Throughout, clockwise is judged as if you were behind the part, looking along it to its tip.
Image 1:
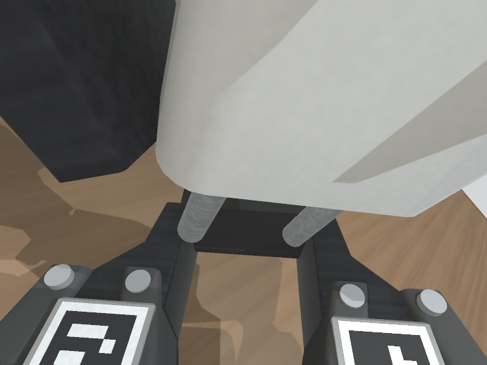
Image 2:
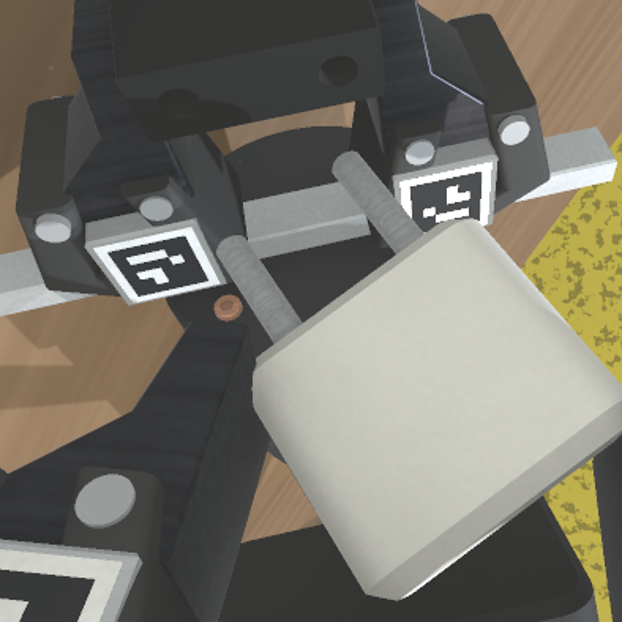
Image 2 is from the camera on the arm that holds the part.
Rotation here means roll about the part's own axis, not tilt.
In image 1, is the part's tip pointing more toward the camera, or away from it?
away

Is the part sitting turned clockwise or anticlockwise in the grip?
anticlockwise
